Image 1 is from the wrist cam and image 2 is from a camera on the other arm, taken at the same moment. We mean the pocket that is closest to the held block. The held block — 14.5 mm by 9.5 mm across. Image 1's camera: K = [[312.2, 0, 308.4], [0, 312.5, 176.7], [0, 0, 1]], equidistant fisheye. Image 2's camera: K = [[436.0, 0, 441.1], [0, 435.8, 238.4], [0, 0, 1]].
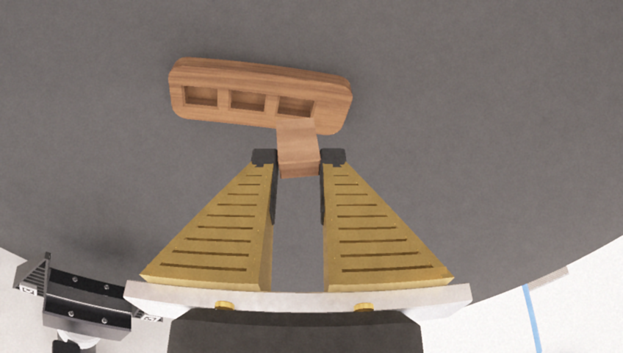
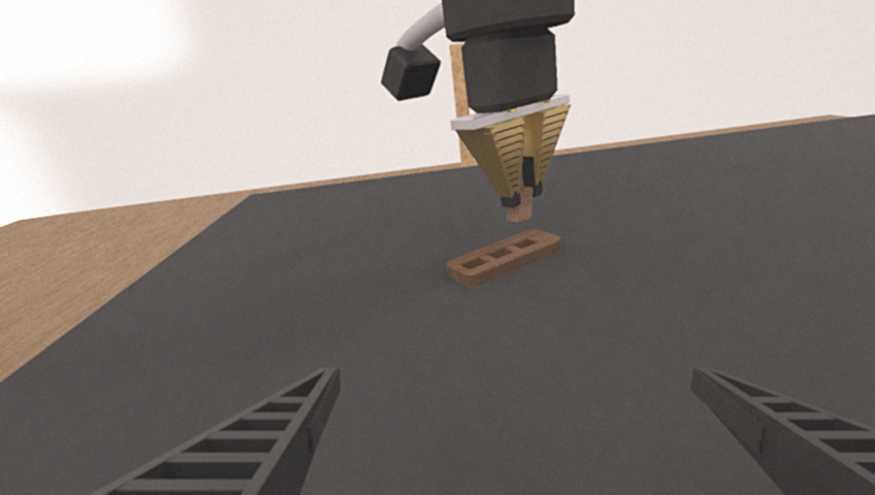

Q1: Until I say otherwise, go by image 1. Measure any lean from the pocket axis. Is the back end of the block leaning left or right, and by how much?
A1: Right, 6°

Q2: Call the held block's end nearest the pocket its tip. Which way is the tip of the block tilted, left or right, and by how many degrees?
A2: Left, 6 degrees

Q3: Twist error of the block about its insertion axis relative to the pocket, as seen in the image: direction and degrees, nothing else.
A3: counterclockwise 11°

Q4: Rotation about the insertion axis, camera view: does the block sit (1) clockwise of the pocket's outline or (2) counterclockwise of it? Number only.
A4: 2

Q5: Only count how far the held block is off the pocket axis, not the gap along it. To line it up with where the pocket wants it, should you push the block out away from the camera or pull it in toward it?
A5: Push out

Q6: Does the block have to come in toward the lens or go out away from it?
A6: out

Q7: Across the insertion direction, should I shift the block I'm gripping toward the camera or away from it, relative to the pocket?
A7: I should shift it away from the camera.
